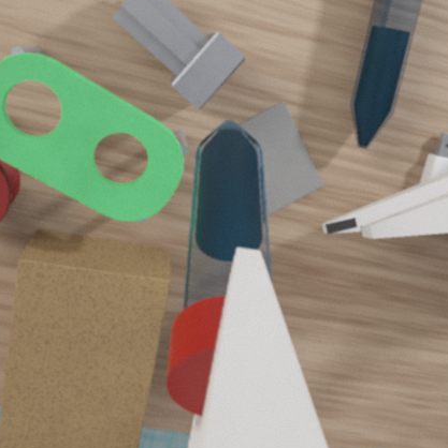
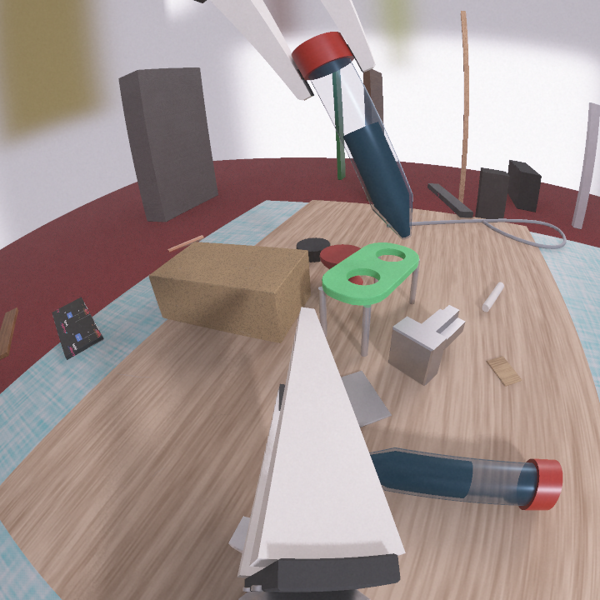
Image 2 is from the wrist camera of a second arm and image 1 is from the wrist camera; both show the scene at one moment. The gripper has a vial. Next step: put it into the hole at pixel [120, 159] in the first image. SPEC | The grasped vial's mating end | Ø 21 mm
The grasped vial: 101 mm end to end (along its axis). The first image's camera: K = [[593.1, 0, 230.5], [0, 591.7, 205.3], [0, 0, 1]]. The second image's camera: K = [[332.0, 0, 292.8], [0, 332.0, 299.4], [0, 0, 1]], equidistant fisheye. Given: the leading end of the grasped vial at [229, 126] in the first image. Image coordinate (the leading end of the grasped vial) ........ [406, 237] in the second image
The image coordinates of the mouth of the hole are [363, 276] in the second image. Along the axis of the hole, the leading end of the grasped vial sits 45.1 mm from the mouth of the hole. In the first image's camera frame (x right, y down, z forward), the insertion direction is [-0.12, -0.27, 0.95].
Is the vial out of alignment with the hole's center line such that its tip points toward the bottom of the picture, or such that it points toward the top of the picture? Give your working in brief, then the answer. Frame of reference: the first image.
Tip at [229, 126]
50 mm back along its center line: [228, 222]
If it were straight, that would be at [251, 154]
The difference has a component of 71.3 px toward the bottom of the picture
At about 3.67 px/mm, that's 71.3 / 3.67 = 19.4 mm
Its back end leans asin(19.4 / 50) = 23° that way, so its tip points toward the top of the picture
Answer: up
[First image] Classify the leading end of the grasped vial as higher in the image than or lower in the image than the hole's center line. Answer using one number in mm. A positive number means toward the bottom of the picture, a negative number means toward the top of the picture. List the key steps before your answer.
Tip at [229, 126], hole at [120, 159]
Gap along the axis ≈ 45.1 mm
Pushed straight in, it lands at [216, 110]
Its miss has a component of 47.8 px toward the top of the picture
Scale that way ≈ 2.42 px/mm
Offset = 47.8 / 2.42 = 19.8 mm
Answer: -19.8
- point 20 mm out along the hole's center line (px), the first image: [117, 170]
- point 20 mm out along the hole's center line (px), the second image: [363, 248]
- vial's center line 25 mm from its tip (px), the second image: [387, 189]
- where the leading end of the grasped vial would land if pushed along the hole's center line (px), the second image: [398, 312]
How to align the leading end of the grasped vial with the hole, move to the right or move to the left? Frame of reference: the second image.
left
